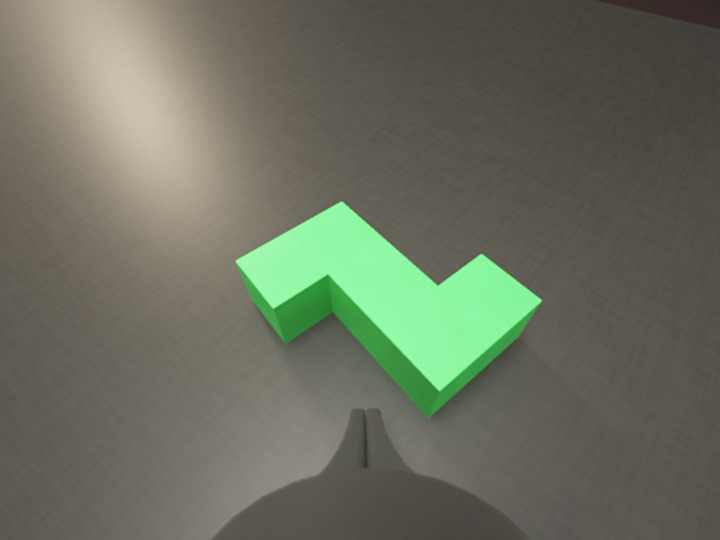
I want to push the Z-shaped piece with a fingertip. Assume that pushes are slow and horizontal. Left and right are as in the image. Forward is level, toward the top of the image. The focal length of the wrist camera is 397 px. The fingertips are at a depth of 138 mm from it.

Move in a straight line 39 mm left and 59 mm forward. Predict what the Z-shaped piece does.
It slides, and turns clockwise by about 20° (seen from above).

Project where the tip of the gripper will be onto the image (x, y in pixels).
(274, 289)

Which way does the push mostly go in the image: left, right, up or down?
up
